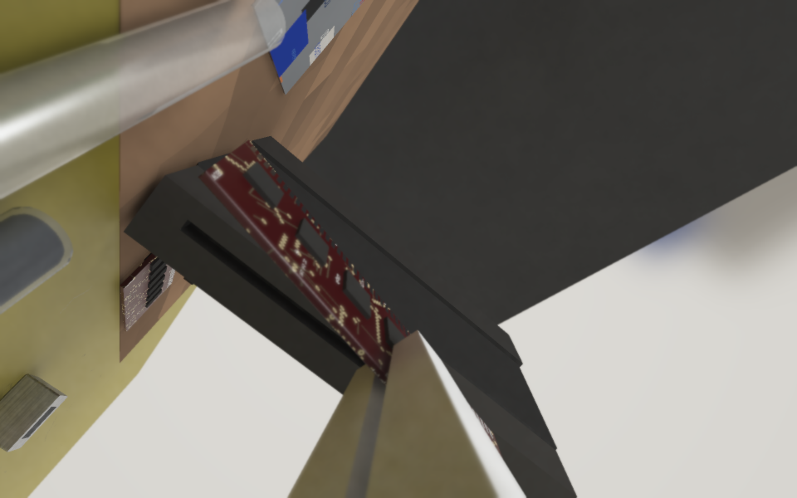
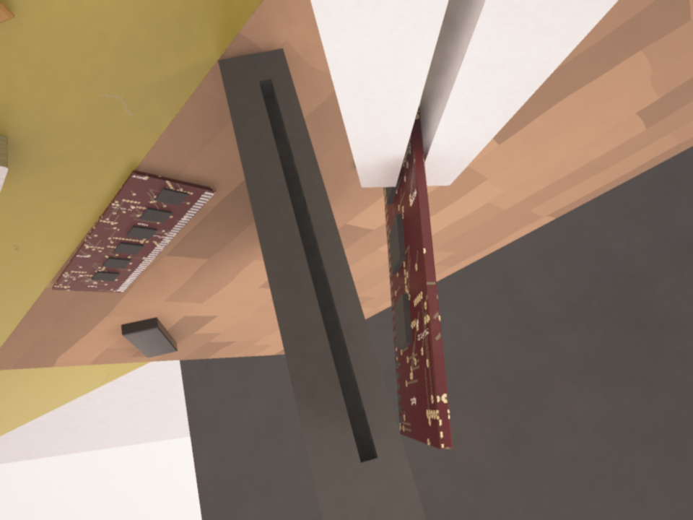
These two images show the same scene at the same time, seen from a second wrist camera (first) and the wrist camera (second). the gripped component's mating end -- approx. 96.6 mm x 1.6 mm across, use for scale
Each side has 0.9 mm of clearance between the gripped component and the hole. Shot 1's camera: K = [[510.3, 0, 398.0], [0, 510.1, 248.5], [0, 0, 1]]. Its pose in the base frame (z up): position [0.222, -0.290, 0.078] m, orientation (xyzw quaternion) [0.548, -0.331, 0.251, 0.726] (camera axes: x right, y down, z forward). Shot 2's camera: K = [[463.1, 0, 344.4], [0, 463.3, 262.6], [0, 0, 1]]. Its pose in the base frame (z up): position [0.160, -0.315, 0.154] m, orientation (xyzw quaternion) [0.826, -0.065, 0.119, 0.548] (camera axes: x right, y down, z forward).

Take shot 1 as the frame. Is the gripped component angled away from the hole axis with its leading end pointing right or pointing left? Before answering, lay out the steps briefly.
Leading end at [384, 307]
20 mm back along its center line: [389, 352]
If it were straight, that would be at [381, 345]
The difference has a component of 8.4 px right
At about 4.99 px/mm, that's 8.4 / 4.99 = 1.7 mm
Its tail end leans asin(1.7 / 20) = 5° that way, so its leading end points left
=> left
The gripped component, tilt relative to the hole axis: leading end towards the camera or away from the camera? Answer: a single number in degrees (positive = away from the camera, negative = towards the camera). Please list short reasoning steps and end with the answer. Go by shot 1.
Leading end at [384, 307]
20 mm back along its center line: [389, 352]
If it were straight, that would be at [381, 345]
The difference has a component of 5.7 px away from the camera
At about 4.54 px/mm, that's 5.7 / 4.54 = 1.3 mm
Its tail end leans asin(1.3 / 20) = 4° that way, so its leading end points towards the camera
=> -4
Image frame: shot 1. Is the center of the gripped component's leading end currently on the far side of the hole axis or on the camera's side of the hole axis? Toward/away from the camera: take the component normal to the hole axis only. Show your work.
Shot 1: leading end at [384, 307], hole at [340, 344]
Shot 2: leading end at [387, 199], hole at [308, 237]
Let g be the gap along the axis, d the offset away from shot 1's camera, and s the offset to the right in shot 1
s ≈ 9.3 mm
In shot 1 it looks -10.7 mm out along the axis: 0.46 g + 0.89 d - 0.07 s = -10.7
In shot 2 it looks 6.4 mm out along the axis: 0.44 g - 0.57 d - 0.69 s = 6.4
Solving: g = 8.7 mm, d = -15.8 mm
=> camera's side
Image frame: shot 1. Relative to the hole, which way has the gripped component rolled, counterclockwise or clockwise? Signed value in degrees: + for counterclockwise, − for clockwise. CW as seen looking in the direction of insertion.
-13
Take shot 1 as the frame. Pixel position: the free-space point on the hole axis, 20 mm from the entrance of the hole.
[330, 385]
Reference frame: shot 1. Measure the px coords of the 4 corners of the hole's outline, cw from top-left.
[190, 221], [479, 444], [471, 452], [182, 231]
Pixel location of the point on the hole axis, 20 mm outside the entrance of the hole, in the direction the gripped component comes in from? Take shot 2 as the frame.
[303, 191]
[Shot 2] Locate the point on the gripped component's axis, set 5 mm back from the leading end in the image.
[390, 189]
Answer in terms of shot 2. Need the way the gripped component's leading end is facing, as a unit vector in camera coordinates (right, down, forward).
[-0.04, 0.29, 0.95]
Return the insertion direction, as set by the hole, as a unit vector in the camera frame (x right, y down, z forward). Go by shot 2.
[-0.02, 0.39, 0.92]
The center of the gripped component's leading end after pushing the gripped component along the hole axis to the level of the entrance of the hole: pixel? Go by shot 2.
[383, 218]
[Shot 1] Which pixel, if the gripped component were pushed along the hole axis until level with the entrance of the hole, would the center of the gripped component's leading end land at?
[385, 294]
